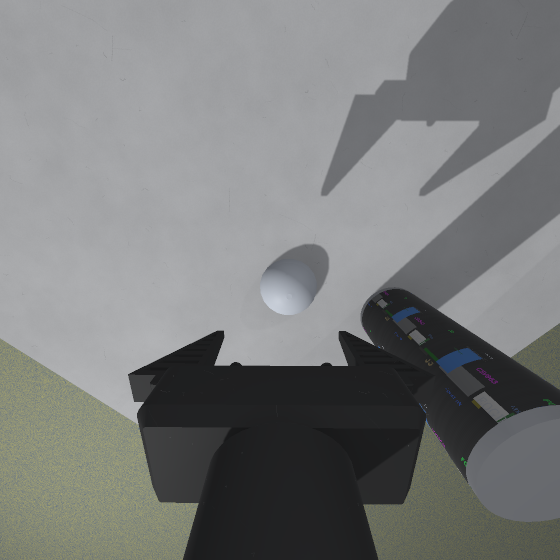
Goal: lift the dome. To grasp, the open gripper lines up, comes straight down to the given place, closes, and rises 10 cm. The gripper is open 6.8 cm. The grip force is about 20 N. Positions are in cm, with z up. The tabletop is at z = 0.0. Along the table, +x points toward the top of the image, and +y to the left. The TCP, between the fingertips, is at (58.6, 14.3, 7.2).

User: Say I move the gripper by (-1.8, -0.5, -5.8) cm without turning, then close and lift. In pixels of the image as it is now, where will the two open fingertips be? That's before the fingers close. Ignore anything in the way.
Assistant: (247, 318) and (327, 318)

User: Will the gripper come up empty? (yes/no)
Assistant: yes
